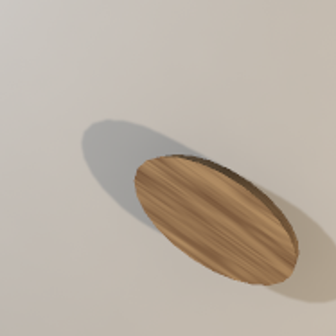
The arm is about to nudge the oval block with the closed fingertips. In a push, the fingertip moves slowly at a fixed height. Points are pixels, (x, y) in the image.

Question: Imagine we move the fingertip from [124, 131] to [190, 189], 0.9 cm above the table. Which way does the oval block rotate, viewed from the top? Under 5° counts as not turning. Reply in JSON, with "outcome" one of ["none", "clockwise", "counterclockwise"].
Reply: {"outcome": "none"}
